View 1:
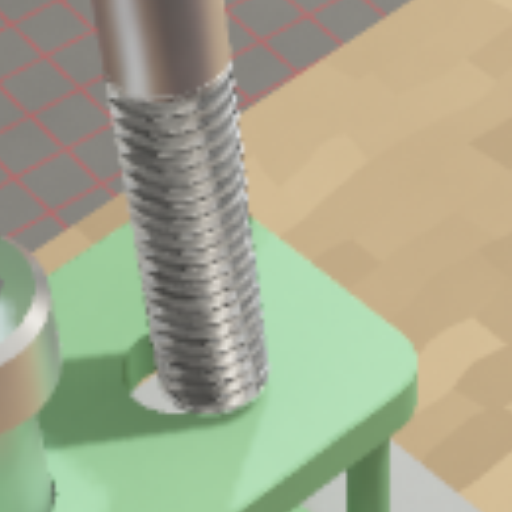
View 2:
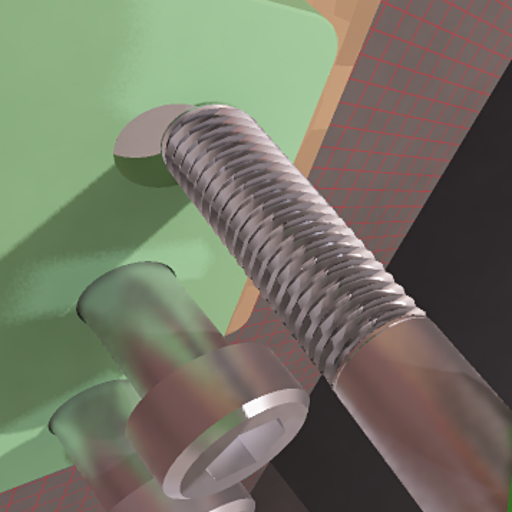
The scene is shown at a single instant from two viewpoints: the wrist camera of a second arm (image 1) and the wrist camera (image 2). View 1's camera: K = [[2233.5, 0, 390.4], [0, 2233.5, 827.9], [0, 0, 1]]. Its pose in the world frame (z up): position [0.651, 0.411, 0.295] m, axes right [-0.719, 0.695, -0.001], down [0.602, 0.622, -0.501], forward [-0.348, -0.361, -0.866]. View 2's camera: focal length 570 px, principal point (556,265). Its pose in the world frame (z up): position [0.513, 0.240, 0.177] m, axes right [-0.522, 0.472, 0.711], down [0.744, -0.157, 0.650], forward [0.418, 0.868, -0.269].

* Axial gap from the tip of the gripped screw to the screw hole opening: 0.07 cm
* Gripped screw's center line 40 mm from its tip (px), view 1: (165,50)
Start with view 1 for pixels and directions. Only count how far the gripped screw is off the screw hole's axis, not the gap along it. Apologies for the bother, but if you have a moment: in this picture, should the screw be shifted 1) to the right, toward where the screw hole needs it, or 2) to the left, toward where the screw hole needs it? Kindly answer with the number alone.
2
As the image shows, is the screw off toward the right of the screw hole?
Yes
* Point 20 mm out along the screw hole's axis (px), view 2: (265,252)
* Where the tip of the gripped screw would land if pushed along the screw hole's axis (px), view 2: (208,139)
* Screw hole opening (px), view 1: (179,368)
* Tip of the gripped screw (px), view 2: (211,142)
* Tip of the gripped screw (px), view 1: (214,378)
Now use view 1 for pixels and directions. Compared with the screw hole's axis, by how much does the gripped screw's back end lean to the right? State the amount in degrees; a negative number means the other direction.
-2
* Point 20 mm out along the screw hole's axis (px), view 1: (162,229)
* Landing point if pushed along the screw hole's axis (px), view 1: (214,382)
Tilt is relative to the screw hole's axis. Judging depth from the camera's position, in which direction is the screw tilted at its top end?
Away from the camera's position
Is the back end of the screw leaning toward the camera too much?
No
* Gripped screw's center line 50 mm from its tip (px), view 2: (451,437)
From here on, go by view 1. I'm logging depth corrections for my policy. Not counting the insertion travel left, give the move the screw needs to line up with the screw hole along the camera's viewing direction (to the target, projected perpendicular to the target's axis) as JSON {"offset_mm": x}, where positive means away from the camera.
{"offset_mm": 2.4}
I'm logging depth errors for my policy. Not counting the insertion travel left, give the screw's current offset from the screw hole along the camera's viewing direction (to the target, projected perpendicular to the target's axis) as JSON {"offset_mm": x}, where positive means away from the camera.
{"offset_mm": -2.4}
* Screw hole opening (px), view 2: (171,147)
